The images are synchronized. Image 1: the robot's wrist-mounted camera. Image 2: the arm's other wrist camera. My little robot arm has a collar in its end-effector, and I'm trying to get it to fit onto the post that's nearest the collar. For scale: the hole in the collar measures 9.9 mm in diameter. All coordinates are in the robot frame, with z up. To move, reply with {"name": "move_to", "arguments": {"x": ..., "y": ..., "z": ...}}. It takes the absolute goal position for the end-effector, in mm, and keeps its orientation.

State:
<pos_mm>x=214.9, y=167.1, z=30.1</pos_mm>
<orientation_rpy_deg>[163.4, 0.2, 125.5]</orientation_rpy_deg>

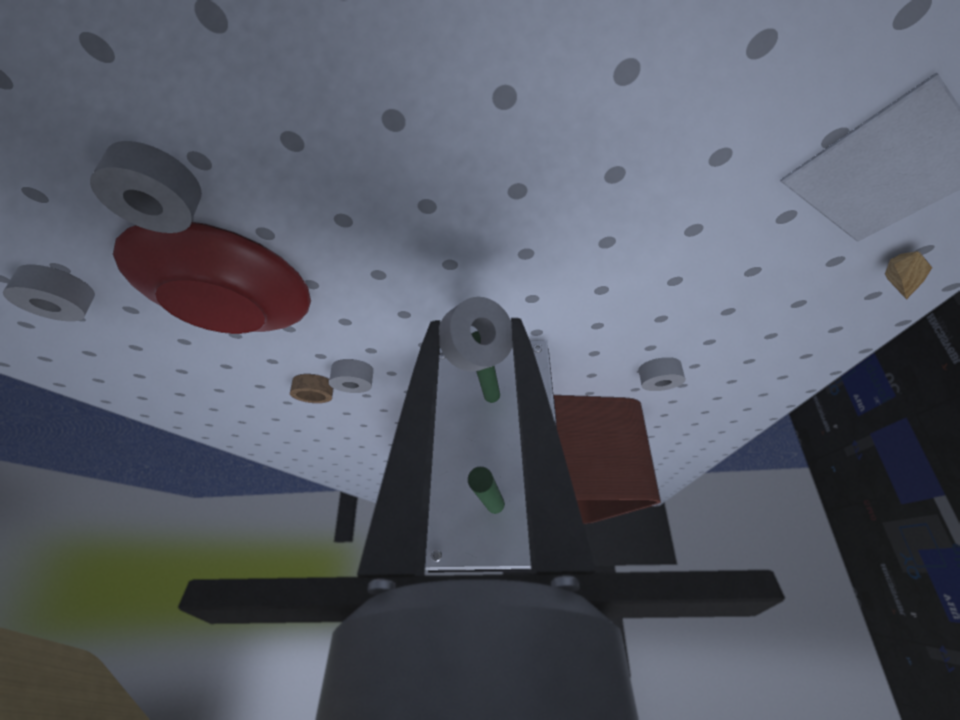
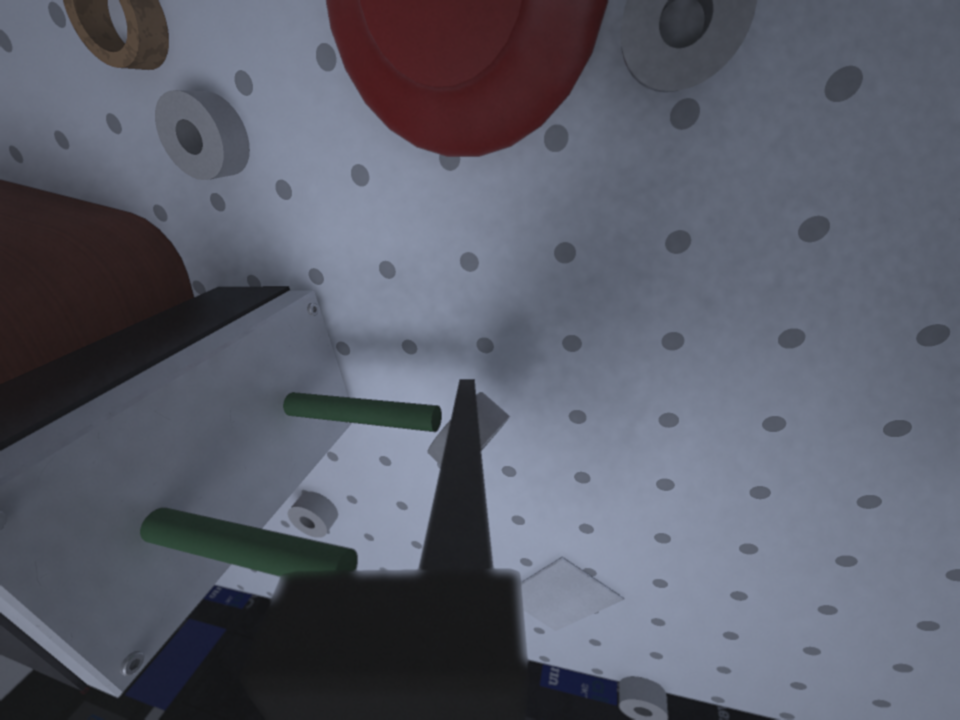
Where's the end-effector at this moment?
x=214.9, y=167.1, z=30.1
